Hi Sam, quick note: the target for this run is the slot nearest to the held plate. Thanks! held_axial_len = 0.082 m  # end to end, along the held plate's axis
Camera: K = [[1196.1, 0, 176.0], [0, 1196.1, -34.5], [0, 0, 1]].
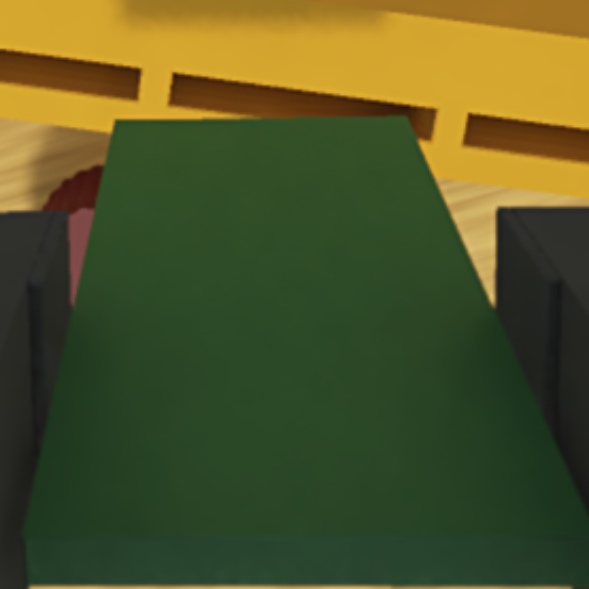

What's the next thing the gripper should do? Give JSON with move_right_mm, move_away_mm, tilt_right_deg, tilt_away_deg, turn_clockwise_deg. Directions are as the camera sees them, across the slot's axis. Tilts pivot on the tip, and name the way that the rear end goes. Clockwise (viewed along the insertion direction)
{"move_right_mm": 6.4, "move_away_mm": 3.8, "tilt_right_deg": -1, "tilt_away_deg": -2, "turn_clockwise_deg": 9}
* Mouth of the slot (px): [302, 107]
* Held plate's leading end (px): [260, 131]
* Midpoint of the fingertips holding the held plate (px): [281, 327]
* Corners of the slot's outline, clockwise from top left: [172, 72], [437, 109], [431, 141], [167, 105]
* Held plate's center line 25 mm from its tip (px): [268, 210]
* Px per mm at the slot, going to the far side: 6.3
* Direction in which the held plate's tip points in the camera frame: [0.03, -0.23, 0.97]
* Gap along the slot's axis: 19.7 mm
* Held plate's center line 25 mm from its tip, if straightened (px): [264, 205]
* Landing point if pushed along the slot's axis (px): [257, 87]
